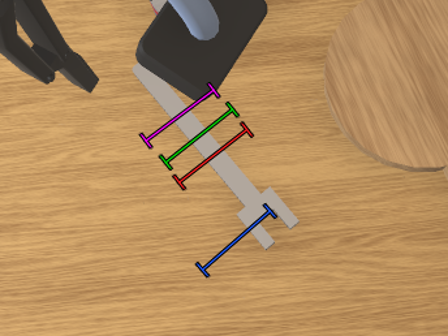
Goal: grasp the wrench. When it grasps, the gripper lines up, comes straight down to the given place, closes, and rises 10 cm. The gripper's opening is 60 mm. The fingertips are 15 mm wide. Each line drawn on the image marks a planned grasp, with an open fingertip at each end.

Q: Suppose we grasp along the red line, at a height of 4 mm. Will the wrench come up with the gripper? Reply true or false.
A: true
